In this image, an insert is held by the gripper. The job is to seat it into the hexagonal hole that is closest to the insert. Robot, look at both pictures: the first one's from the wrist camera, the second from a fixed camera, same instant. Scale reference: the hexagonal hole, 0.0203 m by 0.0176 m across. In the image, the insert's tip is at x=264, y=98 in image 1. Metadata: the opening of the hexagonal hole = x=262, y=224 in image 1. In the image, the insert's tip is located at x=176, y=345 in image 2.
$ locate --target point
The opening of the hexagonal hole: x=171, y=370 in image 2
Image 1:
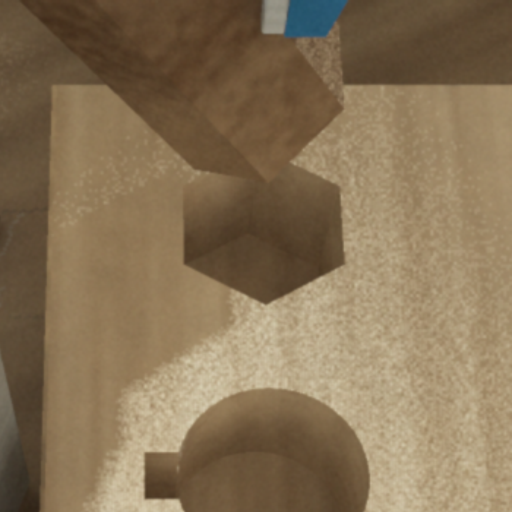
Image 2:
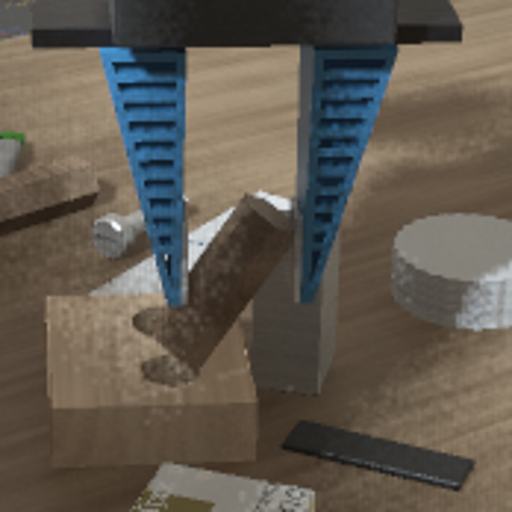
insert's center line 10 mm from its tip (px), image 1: x=215, y=41
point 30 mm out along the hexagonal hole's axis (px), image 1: x=297, y=17
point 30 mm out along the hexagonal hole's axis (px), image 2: x=172, y=279
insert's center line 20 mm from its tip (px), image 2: x=215, y=292
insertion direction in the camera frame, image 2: [-0.04, 0.92, 0.40]
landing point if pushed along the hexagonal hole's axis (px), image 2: x=175, y=381
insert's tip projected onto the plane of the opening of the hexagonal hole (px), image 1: x=253, y=173
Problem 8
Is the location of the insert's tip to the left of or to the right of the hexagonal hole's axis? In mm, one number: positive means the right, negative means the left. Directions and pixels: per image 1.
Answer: -2
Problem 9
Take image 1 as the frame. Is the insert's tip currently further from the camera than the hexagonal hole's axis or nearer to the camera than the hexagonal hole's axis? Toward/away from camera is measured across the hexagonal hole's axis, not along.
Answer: further
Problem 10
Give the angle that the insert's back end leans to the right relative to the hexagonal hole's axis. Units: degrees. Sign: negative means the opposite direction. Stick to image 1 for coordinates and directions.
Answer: -32.7
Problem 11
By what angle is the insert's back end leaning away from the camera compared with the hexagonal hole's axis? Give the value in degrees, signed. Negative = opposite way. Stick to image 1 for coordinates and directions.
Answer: -8.8
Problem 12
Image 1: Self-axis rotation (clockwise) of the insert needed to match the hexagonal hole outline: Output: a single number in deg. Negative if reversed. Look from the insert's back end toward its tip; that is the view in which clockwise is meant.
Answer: 0.0
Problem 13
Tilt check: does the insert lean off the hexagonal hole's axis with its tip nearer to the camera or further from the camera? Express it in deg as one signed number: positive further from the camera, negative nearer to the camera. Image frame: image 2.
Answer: -5.9
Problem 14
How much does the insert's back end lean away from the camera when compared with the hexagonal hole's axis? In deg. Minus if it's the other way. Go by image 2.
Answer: 5.9
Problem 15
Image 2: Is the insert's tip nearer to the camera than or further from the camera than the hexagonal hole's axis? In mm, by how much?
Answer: 7 mm nearer
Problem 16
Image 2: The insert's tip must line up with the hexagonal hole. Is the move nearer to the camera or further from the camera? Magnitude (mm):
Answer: 7 mm further
